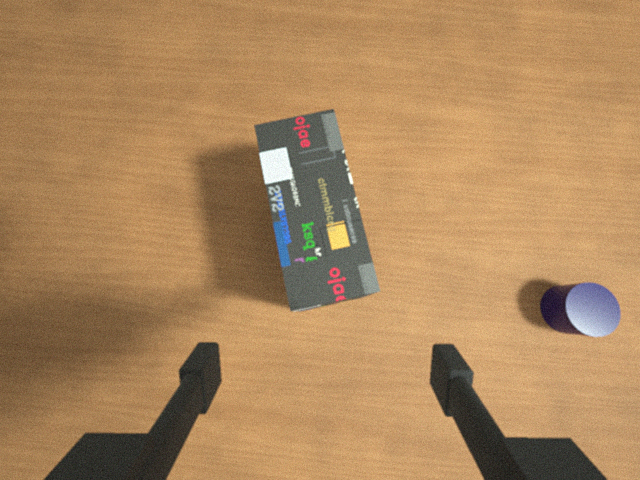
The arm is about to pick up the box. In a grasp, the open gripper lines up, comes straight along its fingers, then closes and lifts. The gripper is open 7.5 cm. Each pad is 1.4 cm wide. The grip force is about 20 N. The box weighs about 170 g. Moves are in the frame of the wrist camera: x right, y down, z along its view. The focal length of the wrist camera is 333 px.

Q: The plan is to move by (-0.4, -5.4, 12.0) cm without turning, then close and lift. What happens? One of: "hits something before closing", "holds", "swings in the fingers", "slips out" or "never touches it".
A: holds

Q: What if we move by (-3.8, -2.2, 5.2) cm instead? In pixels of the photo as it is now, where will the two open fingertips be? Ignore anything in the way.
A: (177, 282) and (323, 282)

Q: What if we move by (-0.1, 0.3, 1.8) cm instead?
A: (231, 352) and (413, 354)
